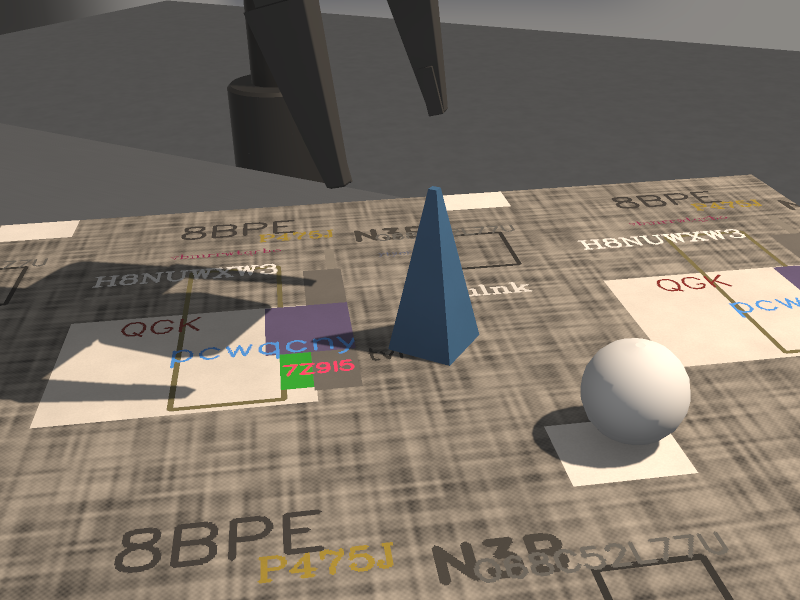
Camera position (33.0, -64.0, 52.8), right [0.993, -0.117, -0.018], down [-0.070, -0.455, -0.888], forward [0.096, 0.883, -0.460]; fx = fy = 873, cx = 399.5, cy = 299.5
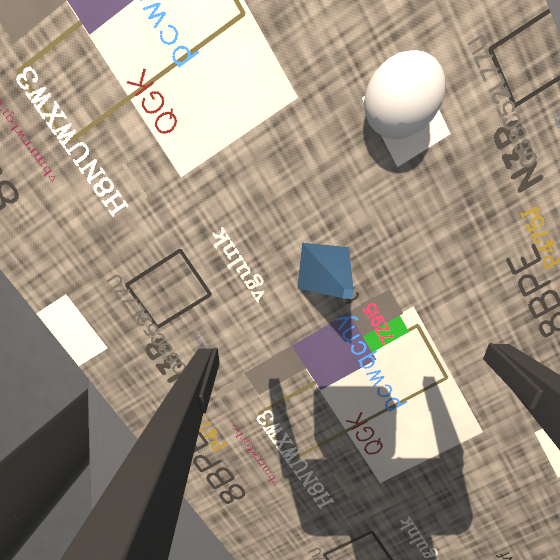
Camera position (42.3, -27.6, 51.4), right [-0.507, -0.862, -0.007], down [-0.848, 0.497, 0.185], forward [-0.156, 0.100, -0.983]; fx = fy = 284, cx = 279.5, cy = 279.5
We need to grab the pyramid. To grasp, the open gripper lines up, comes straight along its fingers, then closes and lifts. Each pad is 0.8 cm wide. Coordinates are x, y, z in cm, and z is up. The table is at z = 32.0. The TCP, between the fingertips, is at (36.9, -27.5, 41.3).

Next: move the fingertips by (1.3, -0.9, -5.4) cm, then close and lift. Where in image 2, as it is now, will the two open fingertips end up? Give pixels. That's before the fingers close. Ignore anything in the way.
(241, 285) and (423, 282)

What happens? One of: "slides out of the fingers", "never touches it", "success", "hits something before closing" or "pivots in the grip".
success

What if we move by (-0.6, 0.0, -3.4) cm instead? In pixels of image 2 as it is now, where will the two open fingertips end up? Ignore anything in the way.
(240, 334) and (441, 330)

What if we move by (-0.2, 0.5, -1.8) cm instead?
(220, 346) and (446, 342)

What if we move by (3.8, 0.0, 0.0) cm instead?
(162, 270) and (443, 265)
